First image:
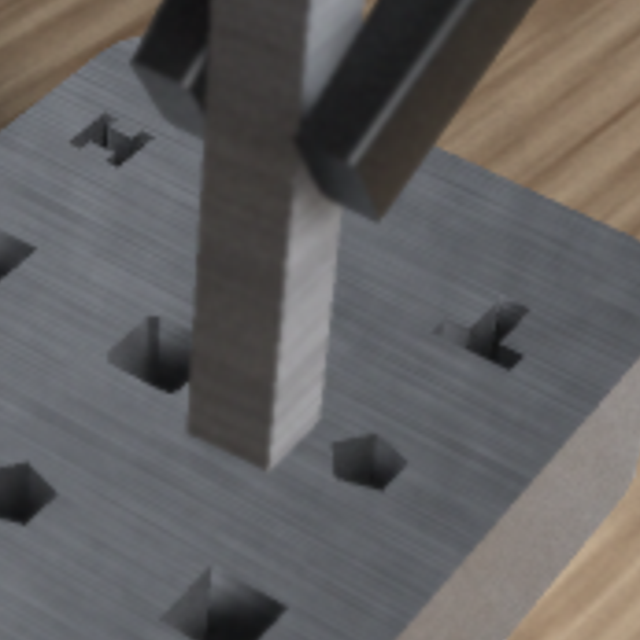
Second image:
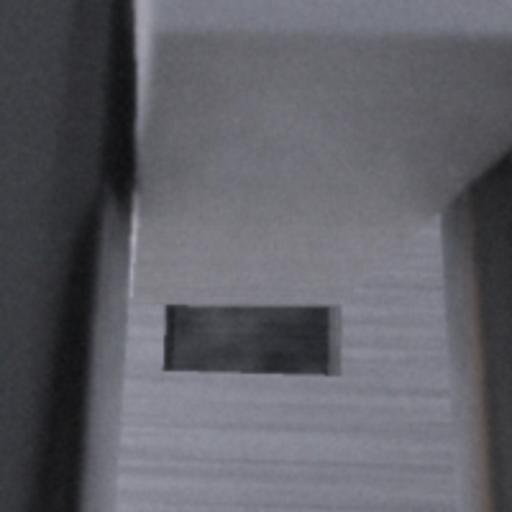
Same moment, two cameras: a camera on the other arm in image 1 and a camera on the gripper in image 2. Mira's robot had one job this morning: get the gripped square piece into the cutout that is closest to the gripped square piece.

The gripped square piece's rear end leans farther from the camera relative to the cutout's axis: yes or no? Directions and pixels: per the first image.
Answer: Yes
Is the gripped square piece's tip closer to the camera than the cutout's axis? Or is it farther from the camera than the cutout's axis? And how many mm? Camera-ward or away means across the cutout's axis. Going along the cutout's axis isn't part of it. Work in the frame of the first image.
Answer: Closer, 0.5 mm
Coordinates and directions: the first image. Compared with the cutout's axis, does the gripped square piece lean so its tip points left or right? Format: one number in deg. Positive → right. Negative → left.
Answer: 1
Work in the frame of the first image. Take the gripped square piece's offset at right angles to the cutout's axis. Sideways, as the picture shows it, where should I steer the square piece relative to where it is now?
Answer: Further left
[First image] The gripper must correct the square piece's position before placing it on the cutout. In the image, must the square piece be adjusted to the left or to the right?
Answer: To the left
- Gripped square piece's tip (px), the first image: [253, 426]
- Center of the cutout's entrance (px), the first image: [223, 613]
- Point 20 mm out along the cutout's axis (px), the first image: [238, 460]
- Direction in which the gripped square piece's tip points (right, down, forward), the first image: [-0.03, 0.75, 0.67]
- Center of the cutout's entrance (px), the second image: [255, 283]
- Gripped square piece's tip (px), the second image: [234, 202]
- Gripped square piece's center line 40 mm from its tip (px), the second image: [304, 23]
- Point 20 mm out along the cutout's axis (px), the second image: [259, 220]
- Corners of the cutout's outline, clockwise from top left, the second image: [170, 192], [345, 197], [341, 376], [163, 370]
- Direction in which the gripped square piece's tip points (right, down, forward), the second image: [-0.06, 0.26, 0.96]
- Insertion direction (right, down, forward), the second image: [-0.02, 0.30, 0.95]
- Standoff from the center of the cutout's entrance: 24.7 mm
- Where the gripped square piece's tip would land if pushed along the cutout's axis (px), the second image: [233, 282]
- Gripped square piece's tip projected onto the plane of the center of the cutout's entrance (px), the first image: [233, 619]
